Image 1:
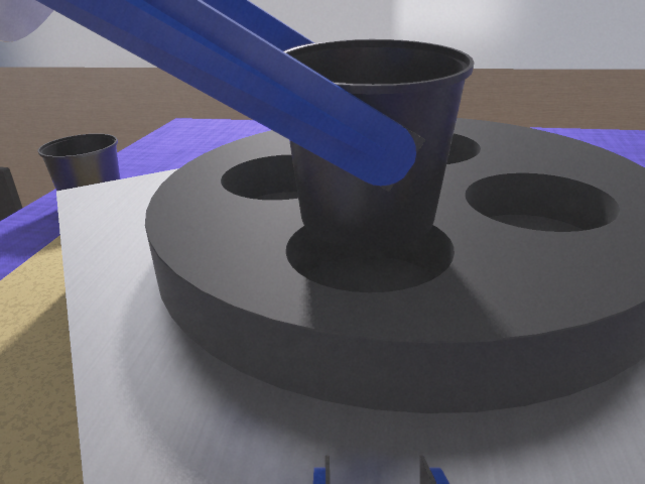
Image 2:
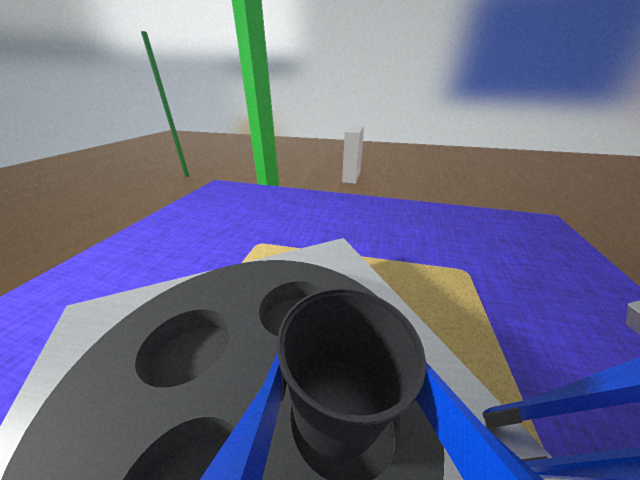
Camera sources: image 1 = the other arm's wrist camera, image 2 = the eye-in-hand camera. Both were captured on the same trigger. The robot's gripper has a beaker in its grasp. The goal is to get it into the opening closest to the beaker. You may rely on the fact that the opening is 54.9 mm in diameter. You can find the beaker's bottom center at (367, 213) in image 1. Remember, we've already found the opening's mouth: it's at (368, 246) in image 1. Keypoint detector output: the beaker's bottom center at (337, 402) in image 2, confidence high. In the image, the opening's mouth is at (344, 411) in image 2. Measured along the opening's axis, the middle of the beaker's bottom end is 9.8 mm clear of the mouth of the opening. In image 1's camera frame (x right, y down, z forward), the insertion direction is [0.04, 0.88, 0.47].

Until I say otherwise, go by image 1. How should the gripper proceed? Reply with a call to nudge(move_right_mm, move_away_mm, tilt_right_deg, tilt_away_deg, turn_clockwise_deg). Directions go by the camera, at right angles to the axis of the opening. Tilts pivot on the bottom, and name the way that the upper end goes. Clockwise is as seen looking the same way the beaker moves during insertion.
nudge(0.6, -3.8, -1, 3, 0)
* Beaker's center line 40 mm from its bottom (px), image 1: (370, 91)
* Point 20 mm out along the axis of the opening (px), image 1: (369, 189)
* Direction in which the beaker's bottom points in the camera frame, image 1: [0.02, 0.85, 0.53]
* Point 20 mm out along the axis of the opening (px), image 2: (346, 391)
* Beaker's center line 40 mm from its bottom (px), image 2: (347, 352)
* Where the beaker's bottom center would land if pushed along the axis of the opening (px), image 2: (336, 411)
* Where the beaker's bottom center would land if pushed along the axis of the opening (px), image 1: (367, 240)
